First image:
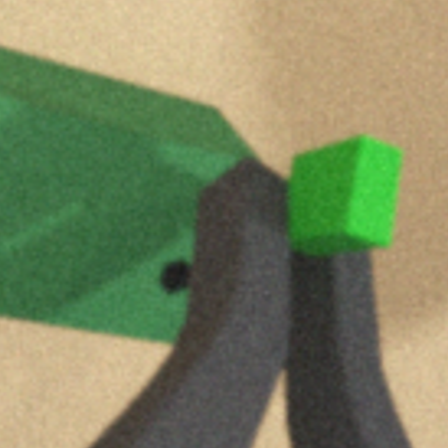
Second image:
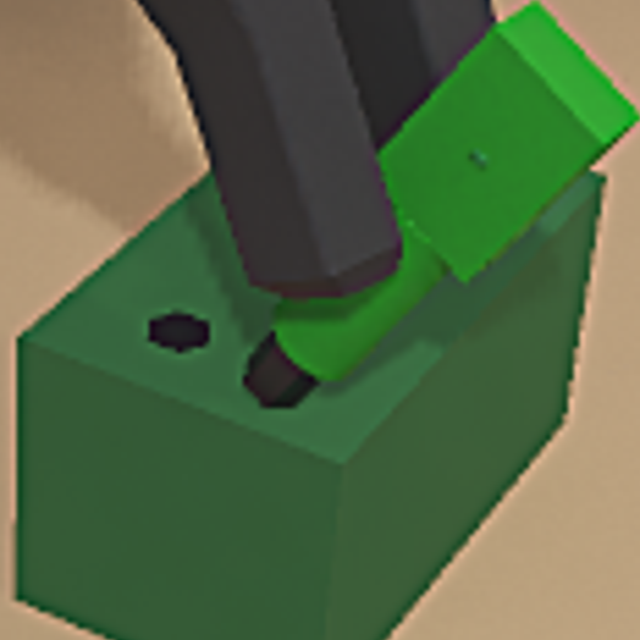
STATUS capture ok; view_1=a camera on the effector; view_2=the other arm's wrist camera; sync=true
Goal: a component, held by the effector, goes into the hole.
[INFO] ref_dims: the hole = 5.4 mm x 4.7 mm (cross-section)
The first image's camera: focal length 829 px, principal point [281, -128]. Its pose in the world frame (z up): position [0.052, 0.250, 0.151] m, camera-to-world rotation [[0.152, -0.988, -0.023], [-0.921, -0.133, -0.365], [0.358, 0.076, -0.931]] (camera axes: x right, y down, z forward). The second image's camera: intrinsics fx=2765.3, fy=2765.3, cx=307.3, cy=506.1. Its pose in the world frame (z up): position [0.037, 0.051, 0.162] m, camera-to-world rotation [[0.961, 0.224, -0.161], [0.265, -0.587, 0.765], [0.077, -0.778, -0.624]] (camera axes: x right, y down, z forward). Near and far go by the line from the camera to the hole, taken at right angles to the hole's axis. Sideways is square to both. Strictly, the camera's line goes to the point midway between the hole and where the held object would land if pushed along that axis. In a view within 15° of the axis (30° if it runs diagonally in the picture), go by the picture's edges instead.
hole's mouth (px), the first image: [176, 276]
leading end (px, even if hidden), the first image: [227, 219]
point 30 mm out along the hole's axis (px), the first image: [244, 427]
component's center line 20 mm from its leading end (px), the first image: [297, 205]
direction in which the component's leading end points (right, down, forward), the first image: [-0.47, 0.41, 0.78]
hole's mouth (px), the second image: [179, 331]
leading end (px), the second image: [269, 384]
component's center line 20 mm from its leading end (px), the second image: [421, 226]
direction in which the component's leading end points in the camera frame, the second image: [-0.52, 0.50, 0.69]
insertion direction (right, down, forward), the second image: [-0.08, 0.78, 0.62]
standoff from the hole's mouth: 1.4 mm
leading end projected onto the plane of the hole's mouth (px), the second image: [268, 399]
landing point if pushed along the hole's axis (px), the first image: [224, 215]
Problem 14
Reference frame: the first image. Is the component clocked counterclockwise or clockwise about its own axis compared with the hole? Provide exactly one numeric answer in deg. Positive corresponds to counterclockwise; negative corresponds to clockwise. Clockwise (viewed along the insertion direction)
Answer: -5
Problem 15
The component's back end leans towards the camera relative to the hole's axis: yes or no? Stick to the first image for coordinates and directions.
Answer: yes
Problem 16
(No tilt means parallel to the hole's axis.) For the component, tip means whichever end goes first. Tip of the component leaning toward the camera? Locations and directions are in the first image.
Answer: No
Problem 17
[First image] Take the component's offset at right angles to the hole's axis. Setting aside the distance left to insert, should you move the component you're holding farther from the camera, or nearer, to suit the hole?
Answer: Farther
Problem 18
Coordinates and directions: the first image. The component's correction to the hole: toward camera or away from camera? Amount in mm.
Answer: Away from camera, 3.8 mm.
